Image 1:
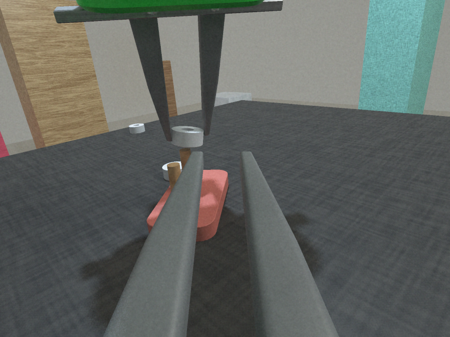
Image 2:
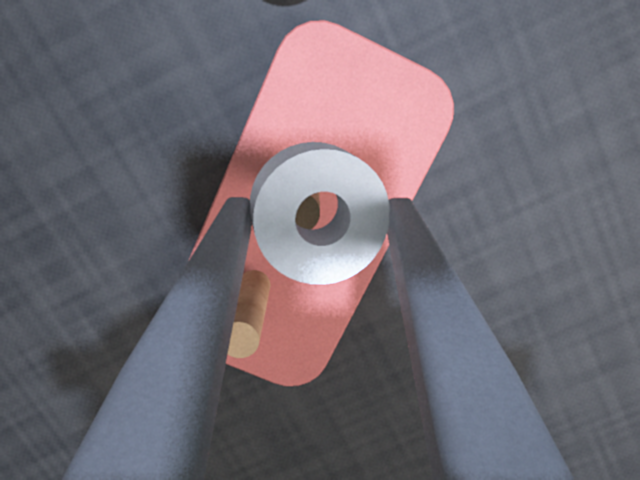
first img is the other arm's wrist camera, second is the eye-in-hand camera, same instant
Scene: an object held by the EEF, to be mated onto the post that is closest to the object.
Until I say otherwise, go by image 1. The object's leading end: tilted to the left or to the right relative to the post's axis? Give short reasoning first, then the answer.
Leading end at x=187, y=143
10 mm back along its center line: x=187, y=130
If it were straight, that would be at x=185, y=131
The difference has a component of 2.2 px to the right
At about 1.3 px/mm, that's 2.2 / 1.3 = 1.7 mm
Its back end leans asin(1.7 / 10) = 10° that way, so its leading end points to the left
Final answer: Left
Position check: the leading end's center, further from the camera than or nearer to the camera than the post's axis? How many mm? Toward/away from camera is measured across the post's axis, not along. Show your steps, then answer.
Image 1: leading end at x=187, y=143, post at x=184, y=149
Image 2: leading end at x=312, y=204, post at x=298, y=212
Let g be the gap along the axis, d the offset away from image 1's camera, and s the offset to the right in image 1
s ≈ 2.4 mm
In image 1 it looks 4.7 mm out along the axis: 0.95 g + 0.3 d = 4.7
In image 2 it looks -1.8 mm out along the axis: 0.25 g - 0.97 d + 0.04 s = -1.8
Solving: g = 4.0 mm, d = 3.0 mm
Final answer: 3.0 mm further
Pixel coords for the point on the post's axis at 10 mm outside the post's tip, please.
x=183, y=137
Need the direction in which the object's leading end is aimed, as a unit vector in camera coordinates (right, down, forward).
[-0.09, 0.94, 0.34]
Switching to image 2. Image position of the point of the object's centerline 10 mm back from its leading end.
x=321, y=217
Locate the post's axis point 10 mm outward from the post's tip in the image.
x=297, y=225
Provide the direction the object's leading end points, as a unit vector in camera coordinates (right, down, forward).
[-0.18, -0.28, 0.94]
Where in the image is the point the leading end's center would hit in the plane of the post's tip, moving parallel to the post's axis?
x=312, y=200
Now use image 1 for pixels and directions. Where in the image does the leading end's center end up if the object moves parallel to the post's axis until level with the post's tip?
x=187, y=148
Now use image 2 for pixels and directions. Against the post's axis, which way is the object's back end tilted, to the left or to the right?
Right
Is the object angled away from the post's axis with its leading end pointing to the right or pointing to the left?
Left
